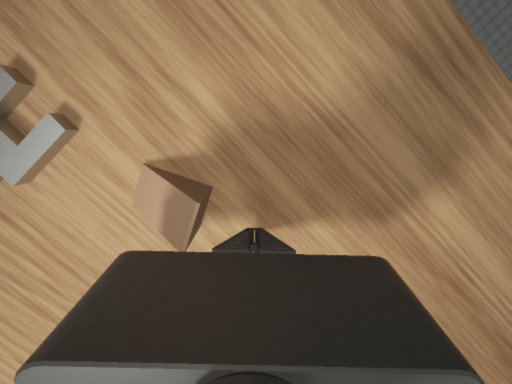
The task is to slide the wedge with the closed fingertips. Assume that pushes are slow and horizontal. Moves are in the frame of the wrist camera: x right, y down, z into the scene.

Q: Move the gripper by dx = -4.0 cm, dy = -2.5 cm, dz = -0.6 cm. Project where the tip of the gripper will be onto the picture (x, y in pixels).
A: (194, 201)

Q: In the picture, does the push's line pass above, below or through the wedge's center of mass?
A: Above it

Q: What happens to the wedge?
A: It slides, and turns counterclockwise by about 15° (seen from above).
